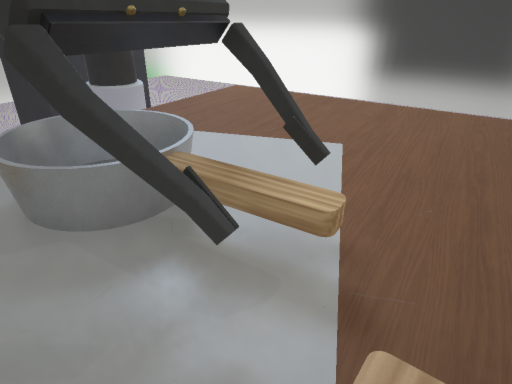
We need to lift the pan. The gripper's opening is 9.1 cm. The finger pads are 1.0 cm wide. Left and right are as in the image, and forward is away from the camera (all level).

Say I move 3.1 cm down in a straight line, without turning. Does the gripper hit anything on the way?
No
